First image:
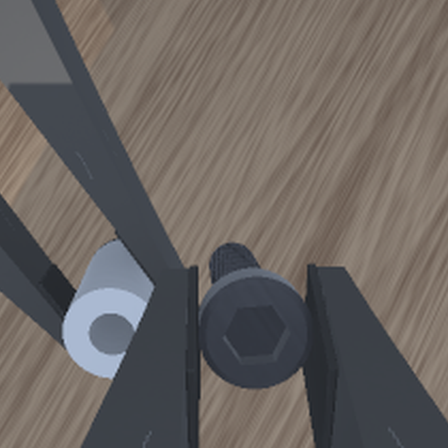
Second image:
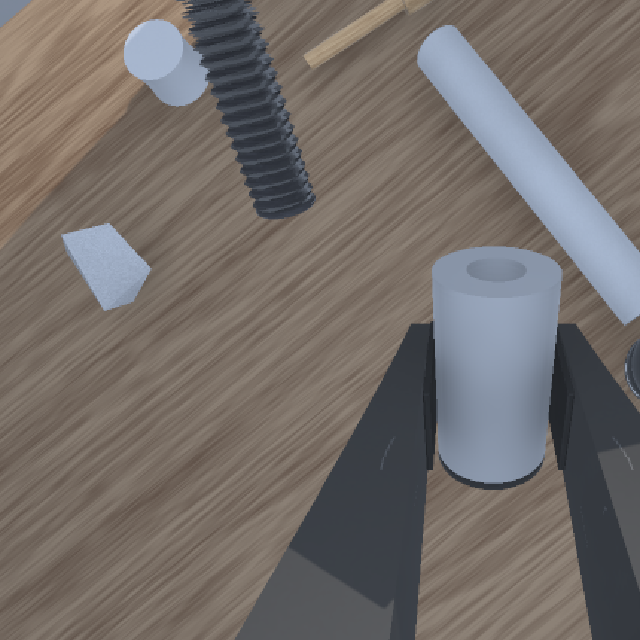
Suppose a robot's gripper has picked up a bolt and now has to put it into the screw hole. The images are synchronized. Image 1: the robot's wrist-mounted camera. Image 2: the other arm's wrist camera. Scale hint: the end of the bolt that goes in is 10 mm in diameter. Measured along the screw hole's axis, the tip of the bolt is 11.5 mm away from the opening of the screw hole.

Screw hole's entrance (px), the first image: [111, 334]
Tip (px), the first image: [232, 264]
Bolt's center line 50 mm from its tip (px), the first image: [248, 313]
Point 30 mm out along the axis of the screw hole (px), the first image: [94, 393]
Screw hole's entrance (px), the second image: [496, 269]
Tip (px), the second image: [286, 207]
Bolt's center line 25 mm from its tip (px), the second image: [227, 33]
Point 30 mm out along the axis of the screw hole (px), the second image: [502, 80]
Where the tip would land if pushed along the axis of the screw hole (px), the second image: [298, 272]
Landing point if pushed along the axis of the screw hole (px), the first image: [230, 248]
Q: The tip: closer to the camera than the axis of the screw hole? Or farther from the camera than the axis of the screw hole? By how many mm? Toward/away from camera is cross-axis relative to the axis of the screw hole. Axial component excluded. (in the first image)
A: Closer, 24.8 mm
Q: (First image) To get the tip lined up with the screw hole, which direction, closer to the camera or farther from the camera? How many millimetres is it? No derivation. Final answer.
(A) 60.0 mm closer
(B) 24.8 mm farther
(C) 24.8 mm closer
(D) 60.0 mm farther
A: B
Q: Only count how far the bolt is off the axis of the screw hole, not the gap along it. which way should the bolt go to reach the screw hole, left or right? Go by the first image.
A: left
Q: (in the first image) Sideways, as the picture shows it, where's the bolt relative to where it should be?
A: Too far right
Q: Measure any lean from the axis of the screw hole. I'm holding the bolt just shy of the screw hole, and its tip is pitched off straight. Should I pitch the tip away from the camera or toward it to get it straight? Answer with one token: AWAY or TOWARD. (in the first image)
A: TOWARD
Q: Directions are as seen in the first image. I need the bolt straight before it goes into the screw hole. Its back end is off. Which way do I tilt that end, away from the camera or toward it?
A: Away from the camera.
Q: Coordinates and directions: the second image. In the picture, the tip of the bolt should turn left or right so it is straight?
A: left
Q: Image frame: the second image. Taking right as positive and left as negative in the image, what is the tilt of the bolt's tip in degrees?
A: 7.7°
